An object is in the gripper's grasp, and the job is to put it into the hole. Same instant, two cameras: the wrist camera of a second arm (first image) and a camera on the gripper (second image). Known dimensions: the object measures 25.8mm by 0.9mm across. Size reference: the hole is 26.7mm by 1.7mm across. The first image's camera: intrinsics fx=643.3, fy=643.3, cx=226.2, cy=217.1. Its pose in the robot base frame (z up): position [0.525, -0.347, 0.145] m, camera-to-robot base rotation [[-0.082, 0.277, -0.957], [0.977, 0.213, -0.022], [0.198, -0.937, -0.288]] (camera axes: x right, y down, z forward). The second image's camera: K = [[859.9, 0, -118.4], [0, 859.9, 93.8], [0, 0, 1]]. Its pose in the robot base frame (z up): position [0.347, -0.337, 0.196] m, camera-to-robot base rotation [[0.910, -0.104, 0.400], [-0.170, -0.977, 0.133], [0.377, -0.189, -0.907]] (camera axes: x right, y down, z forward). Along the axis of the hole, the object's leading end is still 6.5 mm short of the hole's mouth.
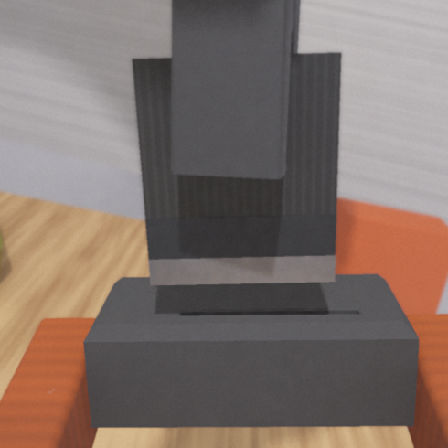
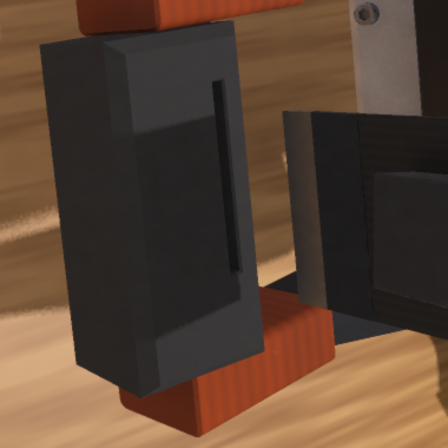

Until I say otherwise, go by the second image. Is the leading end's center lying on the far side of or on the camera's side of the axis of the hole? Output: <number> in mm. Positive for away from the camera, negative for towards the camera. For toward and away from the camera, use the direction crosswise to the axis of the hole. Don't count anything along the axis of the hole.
5

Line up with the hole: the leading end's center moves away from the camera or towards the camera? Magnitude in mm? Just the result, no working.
5 mm towards

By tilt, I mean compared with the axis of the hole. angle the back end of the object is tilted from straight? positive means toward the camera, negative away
-5°

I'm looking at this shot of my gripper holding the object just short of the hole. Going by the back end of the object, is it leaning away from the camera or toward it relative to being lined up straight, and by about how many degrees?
Away from the camera, 5°

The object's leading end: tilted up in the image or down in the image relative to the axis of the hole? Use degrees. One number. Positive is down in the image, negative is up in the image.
1

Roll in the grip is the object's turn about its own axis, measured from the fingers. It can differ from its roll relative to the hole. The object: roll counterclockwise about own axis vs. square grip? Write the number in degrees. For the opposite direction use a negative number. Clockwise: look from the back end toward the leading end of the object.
9
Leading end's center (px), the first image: (242, 282)
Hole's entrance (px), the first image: (269, 311)
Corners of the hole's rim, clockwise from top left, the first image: (181, 310), (358, 308), (359, 313), (179, 315)
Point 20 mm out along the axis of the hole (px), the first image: (268, 181)
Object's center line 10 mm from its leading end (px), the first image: (240, 215)
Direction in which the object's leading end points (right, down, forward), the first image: [0.03, 0.93, 0.36]
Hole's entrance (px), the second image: (227, 178)
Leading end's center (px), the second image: (292, 206)
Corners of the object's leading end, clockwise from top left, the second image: (282, 112), (286, 111), (303, 298), (298, 300)
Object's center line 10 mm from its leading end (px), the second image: (367, 218)
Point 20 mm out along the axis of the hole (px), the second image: (362, 199)
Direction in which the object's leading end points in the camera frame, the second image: [-0.48, -0.02, 0.87]
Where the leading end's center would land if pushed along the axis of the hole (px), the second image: (253, 199)
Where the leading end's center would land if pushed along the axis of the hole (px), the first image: (243, 324)
